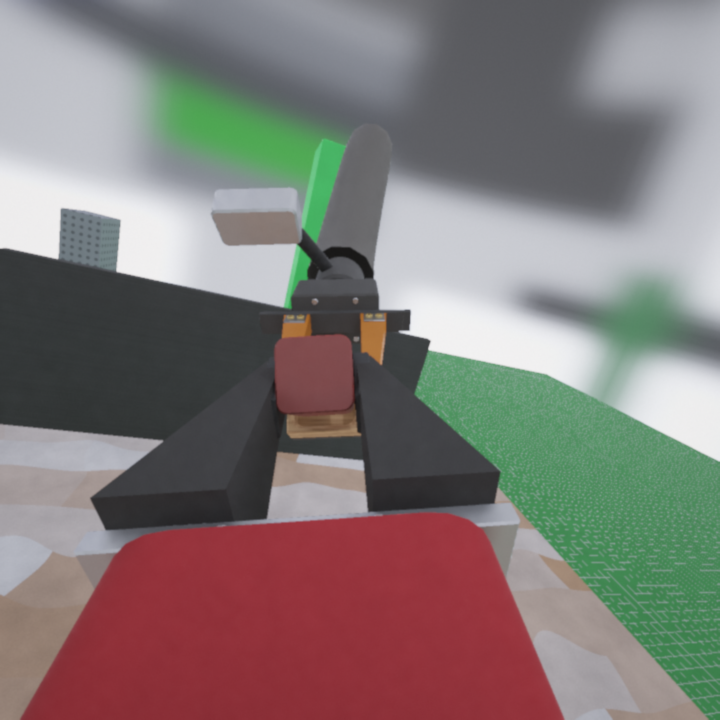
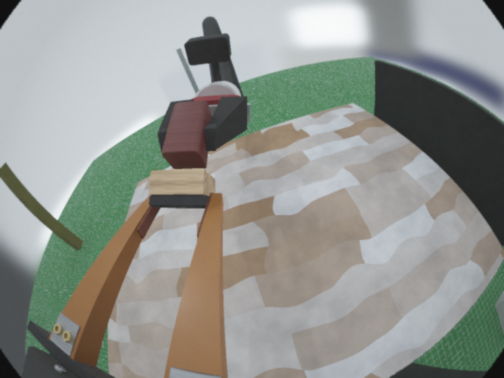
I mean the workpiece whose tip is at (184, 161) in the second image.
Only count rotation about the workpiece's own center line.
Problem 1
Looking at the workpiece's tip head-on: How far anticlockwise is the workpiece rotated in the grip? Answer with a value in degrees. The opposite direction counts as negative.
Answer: 0

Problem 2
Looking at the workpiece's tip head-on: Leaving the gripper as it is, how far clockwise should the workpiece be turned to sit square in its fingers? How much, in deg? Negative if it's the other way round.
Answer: 0

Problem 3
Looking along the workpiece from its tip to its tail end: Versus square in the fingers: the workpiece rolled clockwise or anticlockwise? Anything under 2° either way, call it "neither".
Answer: neither
